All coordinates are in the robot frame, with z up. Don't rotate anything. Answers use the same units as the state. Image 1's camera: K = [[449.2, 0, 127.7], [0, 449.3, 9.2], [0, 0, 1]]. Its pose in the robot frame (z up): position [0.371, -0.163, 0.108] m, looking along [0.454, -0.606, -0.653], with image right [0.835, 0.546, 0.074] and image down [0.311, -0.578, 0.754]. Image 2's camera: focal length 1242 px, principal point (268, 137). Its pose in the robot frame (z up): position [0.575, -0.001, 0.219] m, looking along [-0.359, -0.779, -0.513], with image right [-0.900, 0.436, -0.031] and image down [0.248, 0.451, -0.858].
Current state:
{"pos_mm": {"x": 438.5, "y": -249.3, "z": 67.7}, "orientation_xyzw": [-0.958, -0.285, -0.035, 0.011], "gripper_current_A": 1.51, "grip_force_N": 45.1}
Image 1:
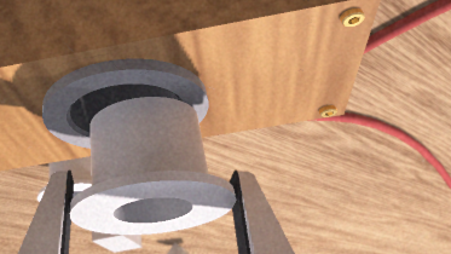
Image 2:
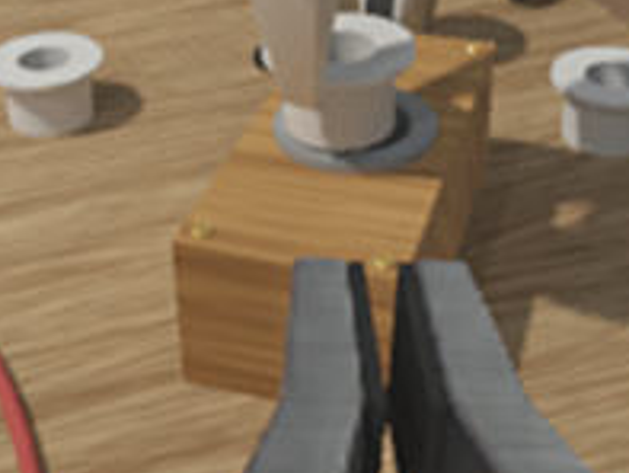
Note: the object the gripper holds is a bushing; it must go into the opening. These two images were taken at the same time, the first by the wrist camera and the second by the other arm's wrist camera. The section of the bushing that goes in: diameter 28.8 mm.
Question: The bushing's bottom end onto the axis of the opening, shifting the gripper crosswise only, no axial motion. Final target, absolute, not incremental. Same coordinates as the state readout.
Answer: {"x": 433.3, "y": -250.0, "z": 67.7}

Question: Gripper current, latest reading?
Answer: 1.51 A

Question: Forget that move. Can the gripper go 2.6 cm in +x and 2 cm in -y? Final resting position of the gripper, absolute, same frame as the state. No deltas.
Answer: {"x": 464.5, "y": -269.3, "z": 67.7}
